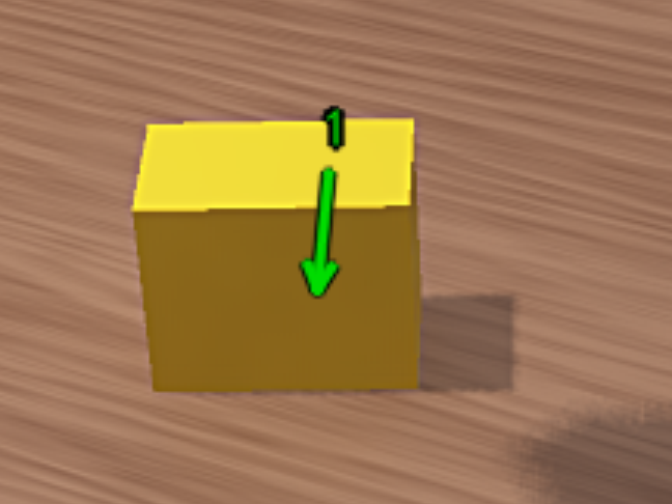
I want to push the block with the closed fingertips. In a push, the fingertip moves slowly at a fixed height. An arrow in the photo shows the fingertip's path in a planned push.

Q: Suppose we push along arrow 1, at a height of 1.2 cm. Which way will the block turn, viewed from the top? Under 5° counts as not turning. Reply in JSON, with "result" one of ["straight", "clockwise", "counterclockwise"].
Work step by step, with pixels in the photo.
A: The push goes from (328, 172) to (317, 290).
In the photo, it goes mostly down.
The center of mass is at (283, 256). Projected to the push's height, it's at (286, 305).
The push's line passes right of the center of mass.
Pushing down, right of the center of mass, turns it clockwise.
Answer: {"result": "clockwise"}
